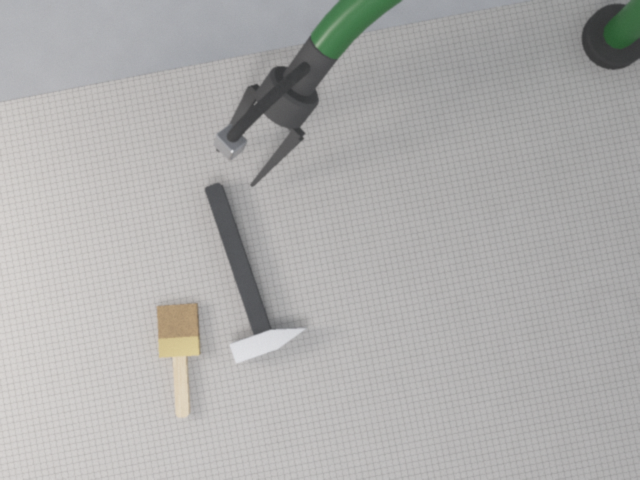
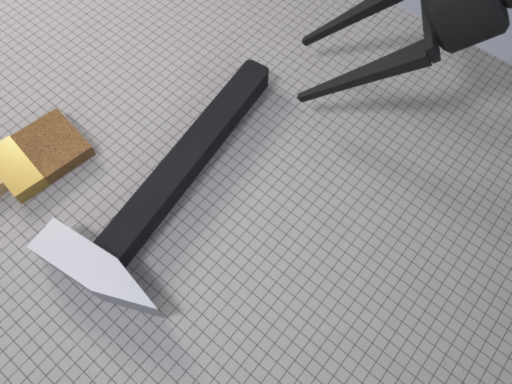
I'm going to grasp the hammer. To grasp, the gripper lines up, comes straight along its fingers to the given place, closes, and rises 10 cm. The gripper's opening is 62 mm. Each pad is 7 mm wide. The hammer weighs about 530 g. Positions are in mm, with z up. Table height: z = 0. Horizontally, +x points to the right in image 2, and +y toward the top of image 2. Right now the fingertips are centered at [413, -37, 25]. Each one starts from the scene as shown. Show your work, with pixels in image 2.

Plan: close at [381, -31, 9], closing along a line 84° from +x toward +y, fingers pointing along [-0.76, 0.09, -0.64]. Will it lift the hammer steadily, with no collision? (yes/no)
Open fingertips: [261, 102] and [268, 52]
Their height above the table: 9 mm
Way in: clear.
The fingers overlap it by 6 mm from their tips.
They only catch its edge, so the first finger pushes it aside.
Answer: no

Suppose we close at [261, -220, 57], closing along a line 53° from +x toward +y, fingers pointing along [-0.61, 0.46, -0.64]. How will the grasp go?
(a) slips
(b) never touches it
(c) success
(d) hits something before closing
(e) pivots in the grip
Open fingertips: [43, 284] and [116, 211]
Their height above the table: 57 mm
Way in: clear.
Between the pads: nothing. They close 36 mm to the side of it.
Answer: b
